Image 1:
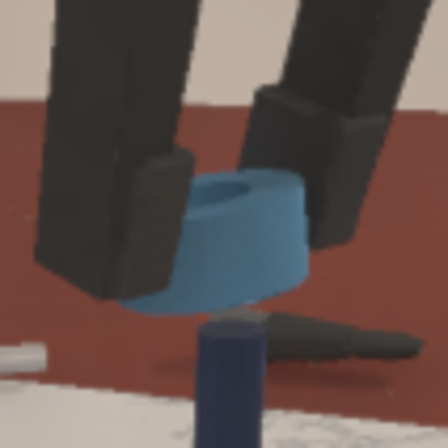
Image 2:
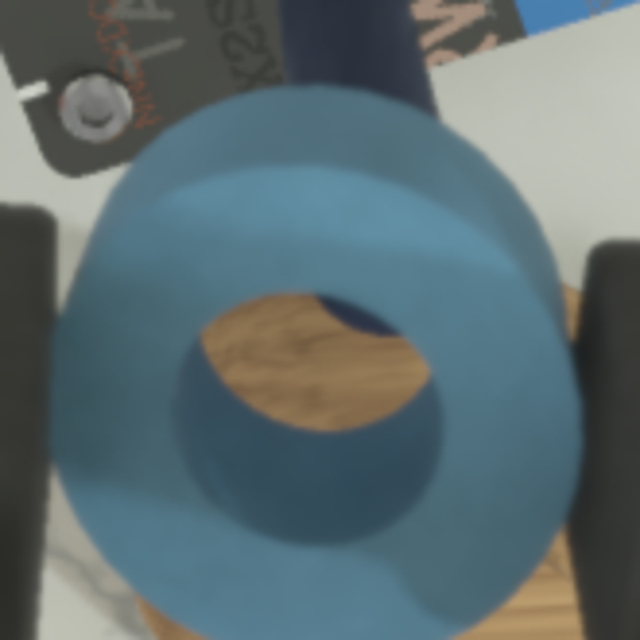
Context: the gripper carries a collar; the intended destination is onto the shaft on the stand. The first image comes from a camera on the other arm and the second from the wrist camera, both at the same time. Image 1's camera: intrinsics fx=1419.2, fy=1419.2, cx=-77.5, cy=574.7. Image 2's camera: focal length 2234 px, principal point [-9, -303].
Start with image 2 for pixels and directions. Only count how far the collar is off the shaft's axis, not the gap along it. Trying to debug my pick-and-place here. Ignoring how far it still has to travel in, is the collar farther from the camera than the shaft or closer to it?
Closer
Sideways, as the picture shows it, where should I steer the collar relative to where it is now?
Further right
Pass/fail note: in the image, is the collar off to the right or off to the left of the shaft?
Off to the left
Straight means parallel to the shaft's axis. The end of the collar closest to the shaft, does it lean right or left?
It leans right.
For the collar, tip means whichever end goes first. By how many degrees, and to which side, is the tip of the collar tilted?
5° to the right
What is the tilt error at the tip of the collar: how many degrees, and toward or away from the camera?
5° away from the camera
